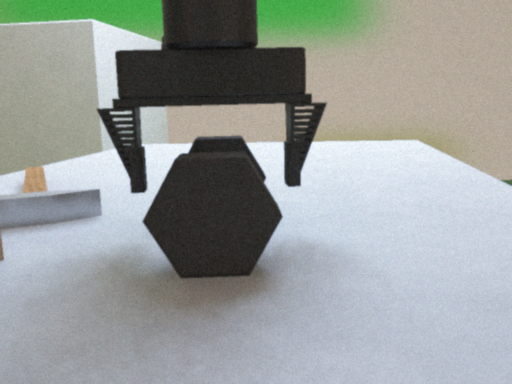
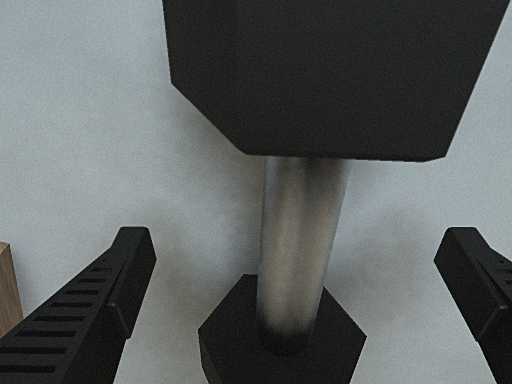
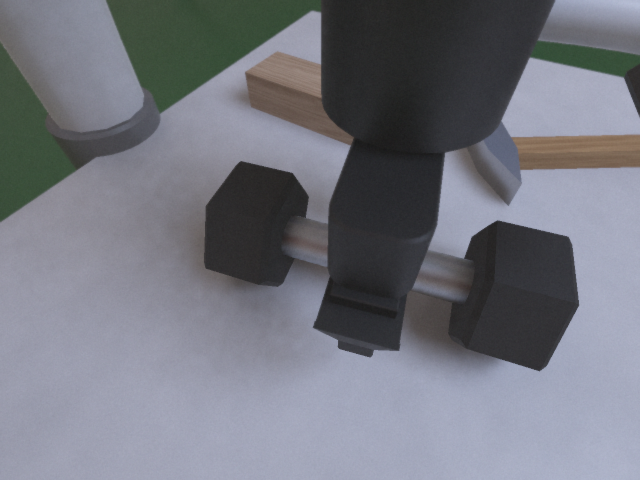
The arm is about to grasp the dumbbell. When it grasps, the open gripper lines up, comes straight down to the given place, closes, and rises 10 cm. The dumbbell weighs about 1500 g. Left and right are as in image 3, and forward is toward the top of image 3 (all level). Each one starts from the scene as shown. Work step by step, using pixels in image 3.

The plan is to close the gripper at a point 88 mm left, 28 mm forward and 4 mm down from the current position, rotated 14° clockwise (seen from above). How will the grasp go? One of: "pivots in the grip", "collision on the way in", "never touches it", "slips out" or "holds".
Open fingertips: [169, 280] and [270, 176]
Their height above the table: 30 mm
Way in: clear.
The fingers overlap it by 33 mm from their tips.
They meet a corner or a slope.
That's too steep for friction to hold.
Answer: slips out

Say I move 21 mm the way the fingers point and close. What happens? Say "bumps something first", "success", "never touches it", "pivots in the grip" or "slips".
Open fingertips: [355, 350] and [385, 219]
Their height above the table: 12 mm
Way in: clear.
The fingers overlap it by 31 mm from their tips.
Width at the pads: 24 mm
Once gripped, the pads press on it head-on.
Weight: about 1500 g
Center of mass: [373, 257], 2 mm horizontally from the middle of where it's gripped
The pads can hold that.
Answer: success
